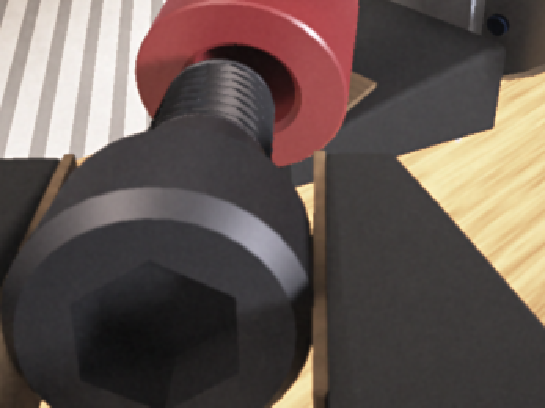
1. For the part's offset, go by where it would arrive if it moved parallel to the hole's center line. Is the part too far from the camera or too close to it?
Too close to the camera, by 1 mm.
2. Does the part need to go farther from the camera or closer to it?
Farther from the camera, by 1 mm.
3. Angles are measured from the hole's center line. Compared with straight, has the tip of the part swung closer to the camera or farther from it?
farther
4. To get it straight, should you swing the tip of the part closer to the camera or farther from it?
closer
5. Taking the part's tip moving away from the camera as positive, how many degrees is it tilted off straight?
19°
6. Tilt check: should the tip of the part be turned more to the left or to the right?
right
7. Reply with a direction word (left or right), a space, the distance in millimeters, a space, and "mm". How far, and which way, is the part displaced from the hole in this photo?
left 2 mm
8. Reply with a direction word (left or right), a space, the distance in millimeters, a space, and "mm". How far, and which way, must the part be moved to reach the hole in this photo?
right 2 mm
